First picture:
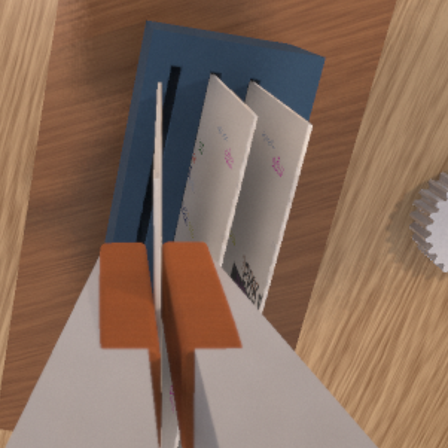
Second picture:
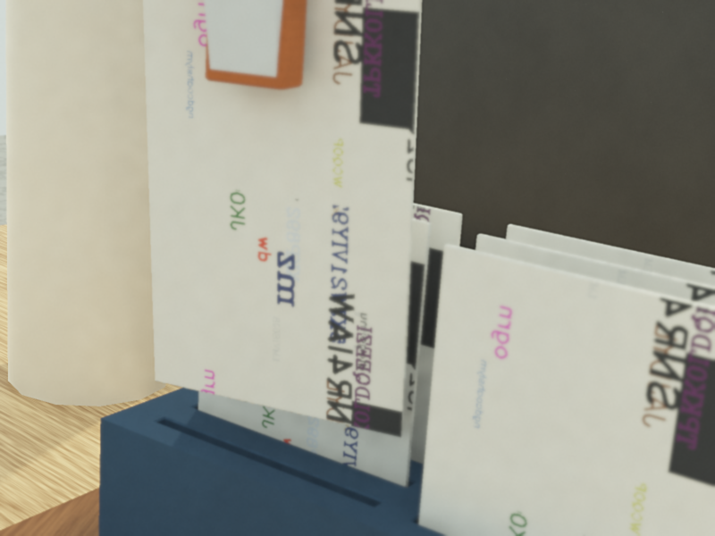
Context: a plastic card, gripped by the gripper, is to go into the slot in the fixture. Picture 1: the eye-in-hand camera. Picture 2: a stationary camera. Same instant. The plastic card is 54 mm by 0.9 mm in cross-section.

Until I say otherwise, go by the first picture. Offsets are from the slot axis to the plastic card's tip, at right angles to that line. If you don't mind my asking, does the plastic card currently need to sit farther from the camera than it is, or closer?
closer
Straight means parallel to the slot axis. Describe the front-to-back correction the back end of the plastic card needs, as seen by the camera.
Leaning away from the camera
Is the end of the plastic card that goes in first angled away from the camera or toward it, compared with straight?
away
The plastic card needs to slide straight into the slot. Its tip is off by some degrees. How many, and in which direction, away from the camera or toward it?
2 degrees, away from the camera.
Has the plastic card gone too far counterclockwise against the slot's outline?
Yes
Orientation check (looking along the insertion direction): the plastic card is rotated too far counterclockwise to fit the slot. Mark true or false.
True
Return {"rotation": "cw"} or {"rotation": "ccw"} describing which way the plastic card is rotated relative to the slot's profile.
{"rotation": "ccw"}
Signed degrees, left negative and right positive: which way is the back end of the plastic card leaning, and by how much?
-4°
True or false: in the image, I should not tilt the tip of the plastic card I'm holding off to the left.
False
